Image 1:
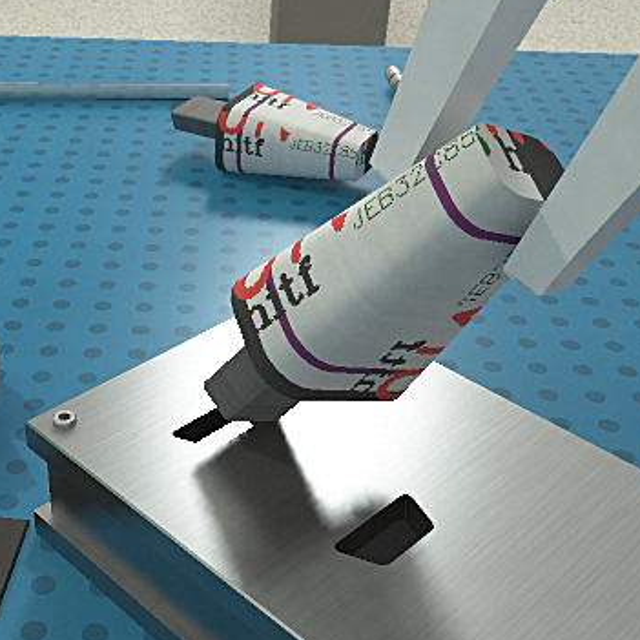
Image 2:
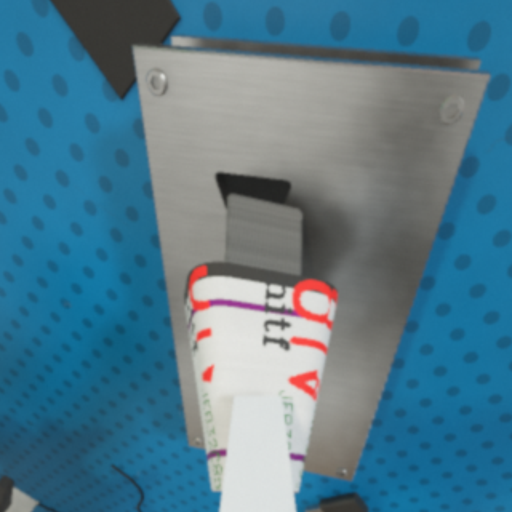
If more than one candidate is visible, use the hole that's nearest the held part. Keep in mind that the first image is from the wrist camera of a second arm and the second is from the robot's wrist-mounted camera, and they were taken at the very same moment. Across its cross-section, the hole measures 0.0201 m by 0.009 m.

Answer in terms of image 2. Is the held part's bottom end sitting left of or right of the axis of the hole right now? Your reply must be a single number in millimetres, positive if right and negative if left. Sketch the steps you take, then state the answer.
Tip at (261, 212), hole at (252, 196)
Gap along the axis ≈ 4.0 mm
Pushed straight in, it lands at (265, 207)
Its miss has a component of 13.5 px right
Scale that way ≈ 3.72 px/mm
Offset = 13.5 / 3.72 = 3.6 mm
=> 3.6
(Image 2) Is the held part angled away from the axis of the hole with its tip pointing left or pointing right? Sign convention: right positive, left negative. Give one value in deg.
-11
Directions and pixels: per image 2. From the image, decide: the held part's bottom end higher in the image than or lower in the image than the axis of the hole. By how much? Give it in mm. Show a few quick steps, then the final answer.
Tip at (261, 212), hole at (252, 196)
Gap along the axis ≈ 4.0 mm
Pushed straight in, it lands at (265, 207)
Its miss has a component of 9.4 px down in the image
Scale that way ≈ 4.37 px/mm
Offset = 9.4 / 4.37 = 2.2 mm
=> lower, 2.2 mm
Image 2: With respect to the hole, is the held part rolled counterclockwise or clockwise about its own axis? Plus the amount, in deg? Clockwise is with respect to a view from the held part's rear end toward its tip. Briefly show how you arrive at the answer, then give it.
Across its tip, its midline runs from (227, 205) to (294, 219)
Matched to the hole, that would run from (227, 213) to (296, 212)
So it's rolled about 18° clockwise
=> clockwise, 18°
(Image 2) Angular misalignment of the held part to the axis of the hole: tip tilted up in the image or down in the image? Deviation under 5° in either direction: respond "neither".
up
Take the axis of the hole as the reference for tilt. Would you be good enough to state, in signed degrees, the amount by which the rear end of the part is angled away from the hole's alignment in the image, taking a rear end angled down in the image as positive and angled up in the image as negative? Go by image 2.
+34°
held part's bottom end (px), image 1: (245, 403)
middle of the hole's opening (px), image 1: (224, 422)
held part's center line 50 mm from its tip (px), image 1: (425, 251)
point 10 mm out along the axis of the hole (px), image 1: (225, 380)
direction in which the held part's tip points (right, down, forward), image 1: [-0.54, 0.51, 0.67]
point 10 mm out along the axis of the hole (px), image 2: (241, 210)
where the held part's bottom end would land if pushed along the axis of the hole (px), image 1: (244, 419)
